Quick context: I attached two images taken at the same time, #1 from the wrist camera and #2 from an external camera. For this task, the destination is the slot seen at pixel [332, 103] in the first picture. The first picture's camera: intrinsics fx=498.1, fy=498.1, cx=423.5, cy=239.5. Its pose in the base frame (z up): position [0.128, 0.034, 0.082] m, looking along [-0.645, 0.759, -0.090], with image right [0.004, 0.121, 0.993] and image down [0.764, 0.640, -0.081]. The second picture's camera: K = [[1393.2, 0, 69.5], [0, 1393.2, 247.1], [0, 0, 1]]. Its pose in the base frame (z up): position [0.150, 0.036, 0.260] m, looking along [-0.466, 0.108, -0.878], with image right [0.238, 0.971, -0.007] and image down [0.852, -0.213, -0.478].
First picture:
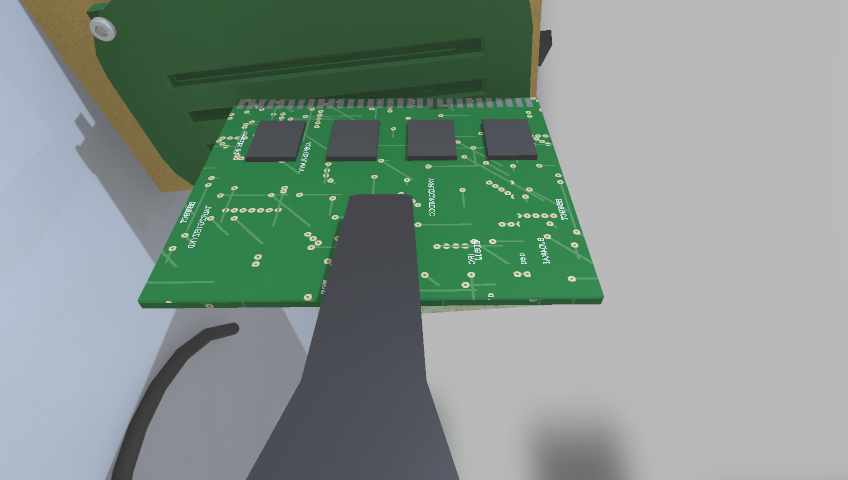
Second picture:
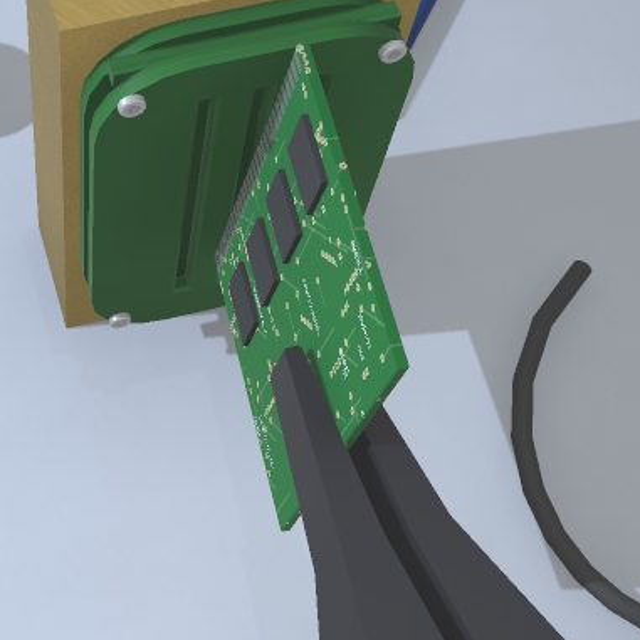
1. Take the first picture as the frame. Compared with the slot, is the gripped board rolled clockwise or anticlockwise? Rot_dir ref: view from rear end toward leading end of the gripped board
clockwise

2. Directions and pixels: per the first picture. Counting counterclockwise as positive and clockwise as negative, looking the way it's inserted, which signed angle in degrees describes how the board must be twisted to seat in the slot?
7°

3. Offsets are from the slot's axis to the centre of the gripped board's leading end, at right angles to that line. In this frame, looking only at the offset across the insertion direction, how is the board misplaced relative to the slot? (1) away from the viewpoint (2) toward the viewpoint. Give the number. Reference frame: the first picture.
2

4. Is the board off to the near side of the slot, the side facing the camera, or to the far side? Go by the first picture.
near

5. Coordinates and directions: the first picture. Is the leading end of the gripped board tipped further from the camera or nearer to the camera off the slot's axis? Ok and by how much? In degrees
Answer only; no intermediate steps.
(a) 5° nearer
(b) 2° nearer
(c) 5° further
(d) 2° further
c

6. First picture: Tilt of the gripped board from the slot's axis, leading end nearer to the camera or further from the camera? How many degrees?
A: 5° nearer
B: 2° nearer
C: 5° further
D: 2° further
C
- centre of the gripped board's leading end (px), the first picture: (387, 101)
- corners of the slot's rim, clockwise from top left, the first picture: (187, 113), (483, 81), (483, 92), (193, 123)
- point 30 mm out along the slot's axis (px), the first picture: (312, 207)
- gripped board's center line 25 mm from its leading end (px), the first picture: (381, 176)
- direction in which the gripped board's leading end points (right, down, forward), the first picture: [-0.01, -0.71, 0.70]
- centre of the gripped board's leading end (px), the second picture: (255, 161)
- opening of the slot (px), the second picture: (243, 195)
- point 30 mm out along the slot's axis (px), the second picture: (299, 352)
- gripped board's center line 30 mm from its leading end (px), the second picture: (300, 324)
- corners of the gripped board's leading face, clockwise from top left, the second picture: (296, 46), (306, 45), (223, 252), (214, 253)
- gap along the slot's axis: 0.4 mm
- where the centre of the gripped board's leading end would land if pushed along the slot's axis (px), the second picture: (254, 159)
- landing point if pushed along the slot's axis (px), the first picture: (387, 100)

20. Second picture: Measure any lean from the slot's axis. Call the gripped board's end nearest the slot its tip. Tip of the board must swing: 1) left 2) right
1
